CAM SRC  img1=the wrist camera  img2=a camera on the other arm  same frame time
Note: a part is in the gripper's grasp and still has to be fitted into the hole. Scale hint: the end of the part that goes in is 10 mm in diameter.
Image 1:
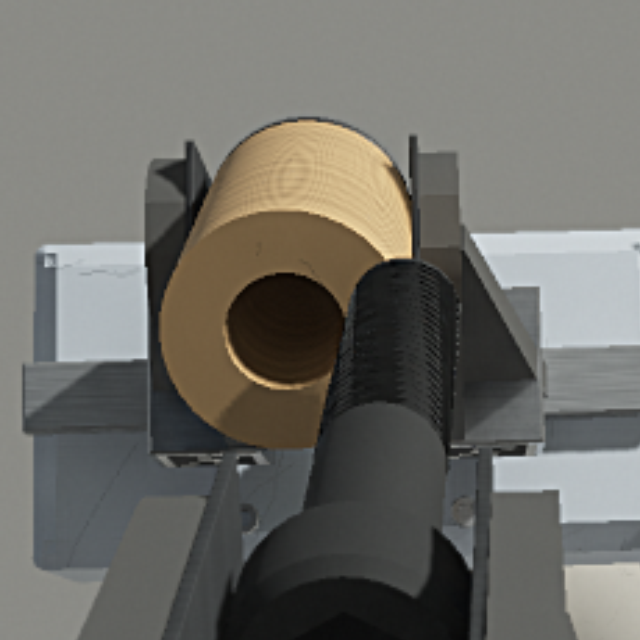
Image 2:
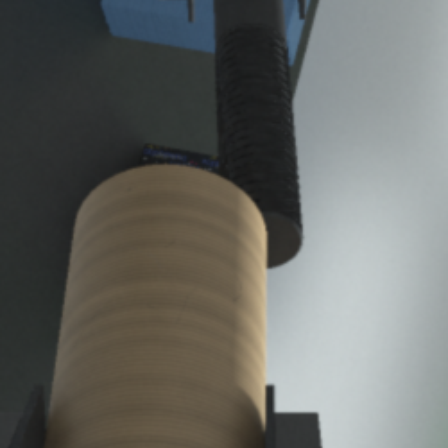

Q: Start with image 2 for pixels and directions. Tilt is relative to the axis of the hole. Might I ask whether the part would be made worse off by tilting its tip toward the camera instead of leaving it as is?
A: No
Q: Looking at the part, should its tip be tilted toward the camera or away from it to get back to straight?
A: toward
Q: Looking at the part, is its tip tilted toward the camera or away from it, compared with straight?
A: away
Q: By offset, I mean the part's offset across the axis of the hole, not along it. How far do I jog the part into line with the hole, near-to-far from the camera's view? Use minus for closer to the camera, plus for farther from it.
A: -1.7 mm
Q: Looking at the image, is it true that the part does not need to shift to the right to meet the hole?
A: Yes
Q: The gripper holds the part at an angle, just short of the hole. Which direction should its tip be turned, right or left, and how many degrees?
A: Left, 3 degrees
